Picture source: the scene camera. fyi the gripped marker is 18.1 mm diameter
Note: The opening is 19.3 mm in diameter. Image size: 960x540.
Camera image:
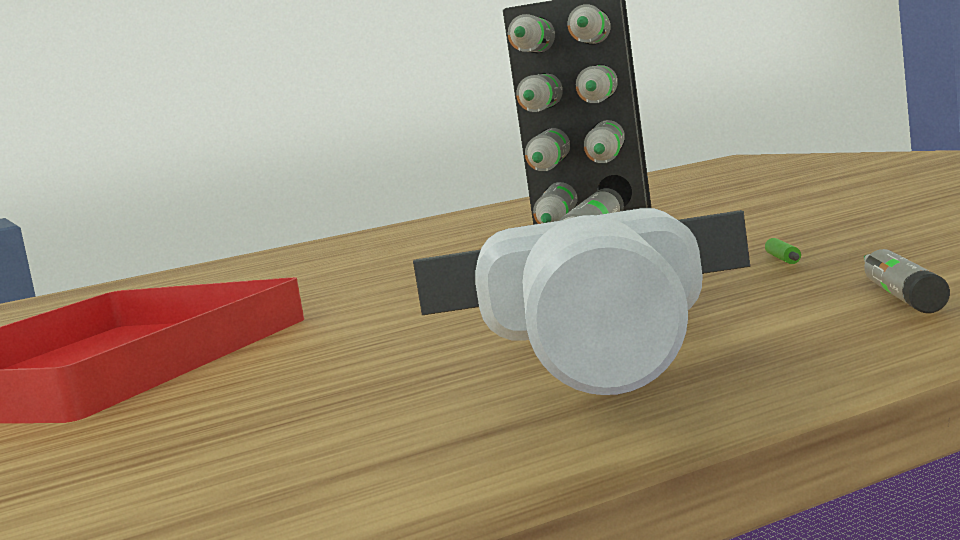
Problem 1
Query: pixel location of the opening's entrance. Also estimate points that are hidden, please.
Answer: (614, 192)

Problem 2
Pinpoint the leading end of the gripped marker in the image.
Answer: (607, 205)

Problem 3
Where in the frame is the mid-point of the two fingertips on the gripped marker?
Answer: (569, 240)

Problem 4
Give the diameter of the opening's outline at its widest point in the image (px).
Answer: 35 px

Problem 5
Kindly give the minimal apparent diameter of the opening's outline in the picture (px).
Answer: 35 px

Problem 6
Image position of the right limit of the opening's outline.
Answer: (632, 192)

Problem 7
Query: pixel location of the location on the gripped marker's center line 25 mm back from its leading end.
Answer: (596, 213)

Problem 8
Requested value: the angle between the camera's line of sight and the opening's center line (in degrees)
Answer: 7°

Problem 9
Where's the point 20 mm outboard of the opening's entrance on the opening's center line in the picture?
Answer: (612, 196)

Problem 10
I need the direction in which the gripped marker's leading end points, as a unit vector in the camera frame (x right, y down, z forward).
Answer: [0.32, -0.23, 0.92]

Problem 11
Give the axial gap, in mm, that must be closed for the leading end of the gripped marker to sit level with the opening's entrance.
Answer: Unclear when looking along the axis: about 15 to 78 mm. A side view would help.

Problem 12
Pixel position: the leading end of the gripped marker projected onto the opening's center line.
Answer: (612, 197)

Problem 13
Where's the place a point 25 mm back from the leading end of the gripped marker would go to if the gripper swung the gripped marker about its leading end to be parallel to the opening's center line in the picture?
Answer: (604, 211)

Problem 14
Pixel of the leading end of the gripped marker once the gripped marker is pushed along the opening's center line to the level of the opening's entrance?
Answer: (609, 199)

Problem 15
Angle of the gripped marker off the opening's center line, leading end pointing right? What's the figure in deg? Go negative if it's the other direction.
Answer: 9

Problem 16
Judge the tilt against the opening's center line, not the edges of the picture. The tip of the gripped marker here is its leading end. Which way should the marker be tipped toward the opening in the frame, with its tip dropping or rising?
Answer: dropping

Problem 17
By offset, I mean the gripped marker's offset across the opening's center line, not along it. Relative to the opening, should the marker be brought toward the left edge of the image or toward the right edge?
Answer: It should be brought toward the right edge.

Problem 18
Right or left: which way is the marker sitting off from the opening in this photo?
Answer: left

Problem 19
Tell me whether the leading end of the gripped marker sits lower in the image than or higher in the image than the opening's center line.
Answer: Lower
